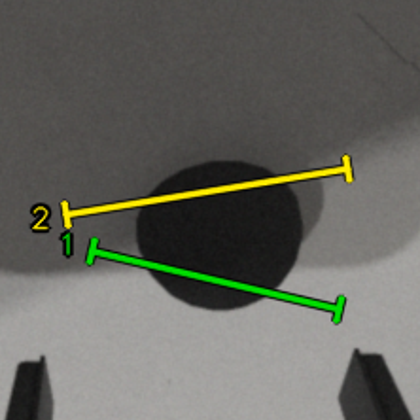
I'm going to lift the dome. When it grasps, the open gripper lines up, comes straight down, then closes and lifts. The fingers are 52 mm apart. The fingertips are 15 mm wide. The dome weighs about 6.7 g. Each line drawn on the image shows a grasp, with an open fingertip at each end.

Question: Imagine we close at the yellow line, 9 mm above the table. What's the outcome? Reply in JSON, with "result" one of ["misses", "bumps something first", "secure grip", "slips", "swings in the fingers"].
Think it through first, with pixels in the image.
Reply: Open fingertips: [66, 214] and [347, 168]
Way in: clear.
The fingers overlap it by 5 mm from their tips.
They meet a corner or a slope.
That's too steep for friction to hold.
Answer: {"result": "slips"}
